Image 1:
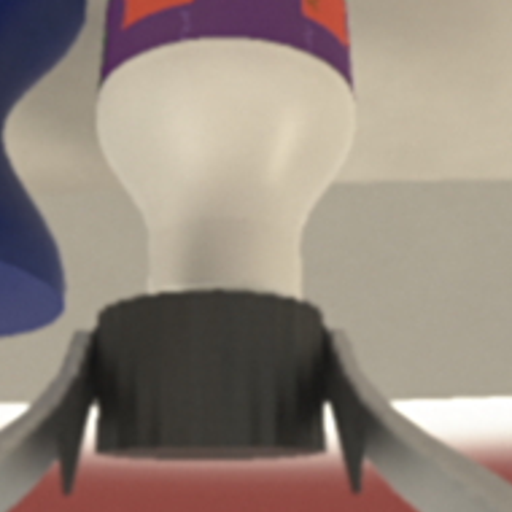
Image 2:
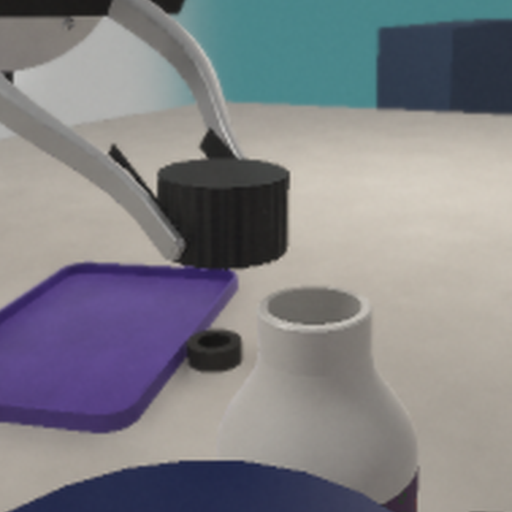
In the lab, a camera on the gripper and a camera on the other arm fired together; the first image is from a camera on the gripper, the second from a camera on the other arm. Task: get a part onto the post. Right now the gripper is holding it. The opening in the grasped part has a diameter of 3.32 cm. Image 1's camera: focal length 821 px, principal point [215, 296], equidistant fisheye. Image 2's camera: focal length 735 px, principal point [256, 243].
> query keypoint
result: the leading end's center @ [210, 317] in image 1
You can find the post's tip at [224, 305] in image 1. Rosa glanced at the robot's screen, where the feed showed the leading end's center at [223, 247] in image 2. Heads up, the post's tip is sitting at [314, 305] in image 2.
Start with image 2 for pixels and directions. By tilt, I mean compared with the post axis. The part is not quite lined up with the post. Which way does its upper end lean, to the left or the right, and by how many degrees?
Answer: To the right, 3°
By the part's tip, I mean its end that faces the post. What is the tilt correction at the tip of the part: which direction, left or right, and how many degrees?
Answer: Right, 3°
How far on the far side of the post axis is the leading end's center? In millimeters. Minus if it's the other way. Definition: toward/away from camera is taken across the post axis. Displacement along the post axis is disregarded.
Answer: 19
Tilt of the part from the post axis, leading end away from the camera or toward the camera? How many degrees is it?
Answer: Away, 1°
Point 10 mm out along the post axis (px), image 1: [223, 351]
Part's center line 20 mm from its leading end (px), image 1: [210, 435]
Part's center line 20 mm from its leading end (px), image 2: [223, 182]
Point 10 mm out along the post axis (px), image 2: [313, 271]
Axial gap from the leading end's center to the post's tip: 12 mm
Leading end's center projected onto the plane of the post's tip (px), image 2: [225, 284]
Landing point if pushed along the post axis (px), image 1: [210, 253]
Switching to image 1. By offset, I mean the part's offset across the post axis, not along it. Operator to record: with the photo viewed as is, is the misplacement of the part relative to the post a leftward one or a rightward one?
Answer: Leftward
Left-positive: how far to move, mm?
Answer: -3 mm
